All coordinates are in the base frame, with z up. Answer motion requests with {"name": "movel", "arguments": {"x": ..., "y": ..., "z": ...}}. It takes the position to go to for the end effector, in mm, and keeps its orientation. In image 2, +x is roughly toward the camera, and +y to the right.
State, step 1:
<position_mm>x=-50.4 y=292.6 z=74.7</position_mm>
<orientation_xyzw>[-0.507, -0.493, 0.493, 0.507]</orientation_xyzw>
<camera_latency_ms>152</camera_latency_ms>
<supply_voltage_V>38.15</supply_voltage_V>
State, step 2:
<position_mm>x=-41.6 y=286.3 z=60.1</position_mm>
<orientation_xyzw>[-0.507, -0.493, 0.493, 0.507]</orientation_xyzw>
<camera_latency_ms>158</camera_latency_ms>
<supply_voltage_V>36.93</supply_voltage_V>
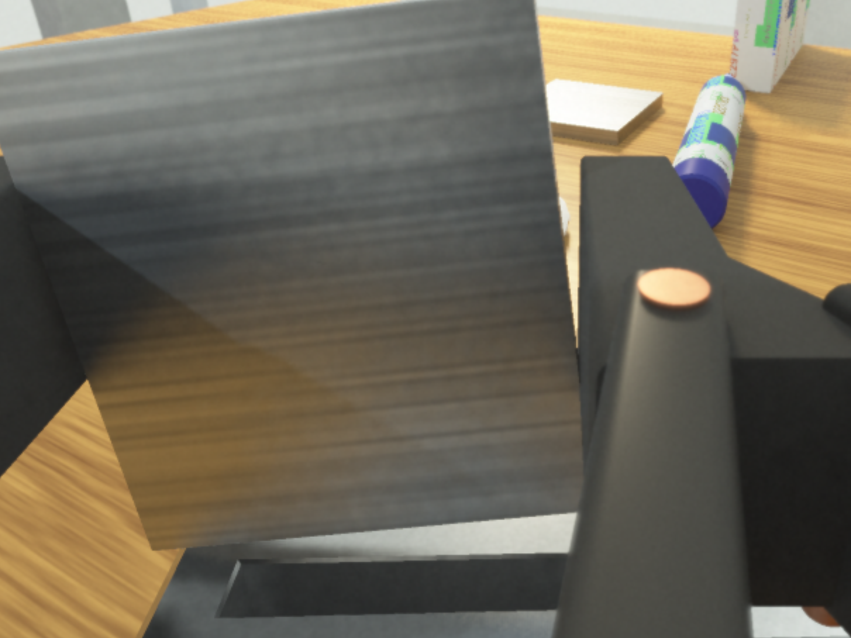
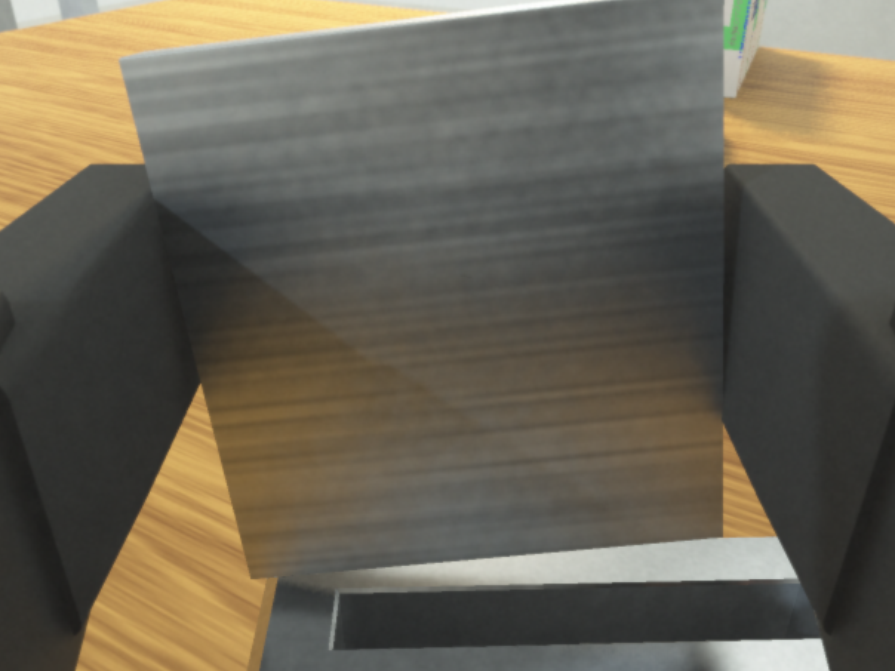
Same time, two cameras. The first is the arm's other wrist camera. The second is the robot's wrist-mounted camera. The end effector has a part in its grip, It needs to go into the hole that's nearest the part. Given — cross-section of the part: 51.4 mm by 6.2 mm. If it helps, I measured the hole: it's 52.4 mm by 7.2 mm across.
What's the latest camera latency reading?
158 ms
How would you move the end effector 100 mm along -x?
{"name": "movel", "arguments": {"x": -141.6, "y": 286.3, "z": 60.1}}
